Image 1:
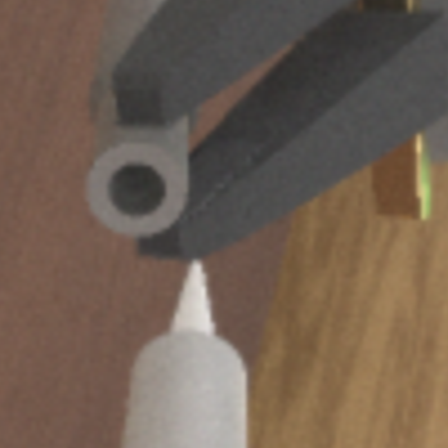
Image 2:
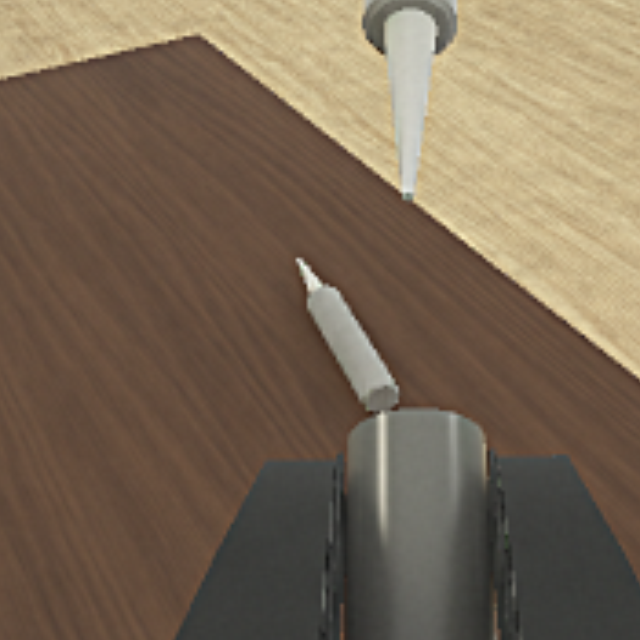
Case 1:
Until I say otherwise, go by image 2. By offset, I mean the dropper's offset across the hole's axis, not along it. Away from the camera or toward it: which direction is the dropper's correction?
Away from the camera.
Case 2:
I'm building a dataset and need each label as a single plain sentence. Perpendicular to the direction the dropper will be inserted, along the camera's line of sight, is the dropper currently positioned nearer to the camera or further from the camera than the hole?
It is positioned nearer to the camera.
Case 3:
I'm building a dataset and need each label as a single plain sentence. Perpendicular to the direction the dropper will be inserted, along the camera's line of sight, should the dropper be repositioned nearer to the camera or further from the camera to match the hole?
It should be repositioned further from the camera.
